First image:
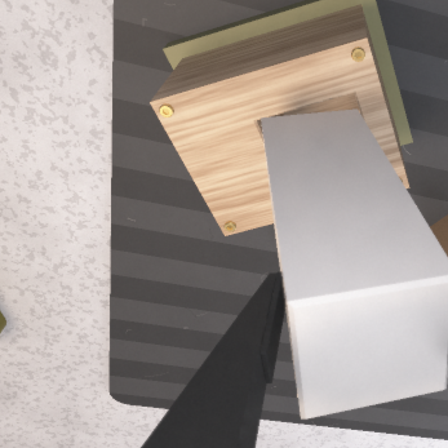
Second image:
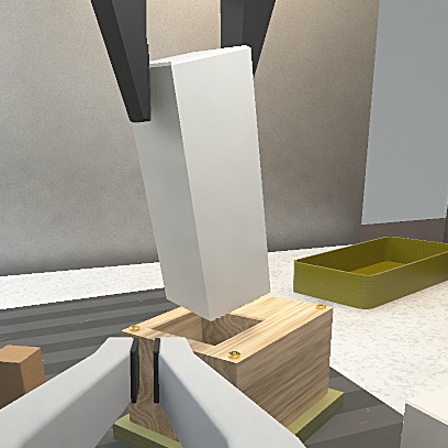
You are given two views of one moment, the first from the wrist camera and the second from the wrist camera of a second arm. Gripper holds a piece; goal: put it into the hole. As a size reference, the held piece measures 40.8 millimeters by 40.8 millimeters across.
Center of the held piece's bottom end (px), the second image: (217, 297)
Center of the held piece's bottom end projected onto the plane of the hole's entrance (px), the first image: (314, 138)
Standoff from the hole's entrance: 16.2 mm
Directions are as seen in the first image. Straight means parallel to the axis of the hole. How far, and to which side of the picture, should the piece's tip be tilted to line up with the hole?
10° to the right
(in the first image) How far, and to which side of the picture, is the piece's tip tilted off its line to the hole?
10° to the left
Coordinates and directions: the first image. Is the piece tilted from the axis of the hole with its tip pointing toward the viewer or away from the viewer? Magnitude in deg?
Away, 5 degrees
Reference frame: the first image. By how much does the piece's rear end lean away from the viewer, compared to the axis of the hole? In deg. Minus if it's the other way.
-5
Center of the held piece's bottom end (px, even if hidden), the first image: (312, 155)
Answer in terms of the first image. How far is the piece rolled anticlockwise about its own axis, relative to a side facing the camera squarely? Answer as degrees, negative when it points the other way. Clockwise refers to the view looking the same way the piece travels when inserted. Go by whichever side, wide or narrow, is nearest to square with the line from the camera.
-12
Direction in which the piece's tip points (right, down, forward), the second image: [0.16, 0.84, 0.52]
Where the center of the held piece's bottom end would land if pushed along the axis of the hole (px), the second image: (218, 325)
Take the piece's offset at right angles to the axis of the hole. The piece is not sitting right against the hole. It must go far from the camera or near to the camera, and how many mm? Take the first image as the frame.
Far from the camera, by 6.2 mm.
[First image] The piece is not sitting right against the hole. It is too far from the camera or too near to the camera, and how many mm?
Too near to the camera, by 6.2 mm.
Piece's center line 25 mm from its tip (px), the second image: (211, 254)
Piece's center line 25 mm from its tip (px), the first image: (321, 182)
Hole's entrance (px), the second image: (207, 323)
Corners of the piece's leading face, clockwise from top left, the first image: (263, 119), (354, 110), (356, 188), (273, 198)
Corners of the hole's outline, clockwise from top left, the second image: (149, 327), (200, 306), (264, 319), (214, 345)
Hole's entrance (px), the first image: (321, 150)
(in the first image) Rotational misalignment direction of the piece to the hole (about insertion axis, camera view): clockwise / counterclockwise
clockwise
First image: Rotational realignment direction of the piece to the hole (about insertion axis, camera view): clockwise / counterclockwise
counterclockwise
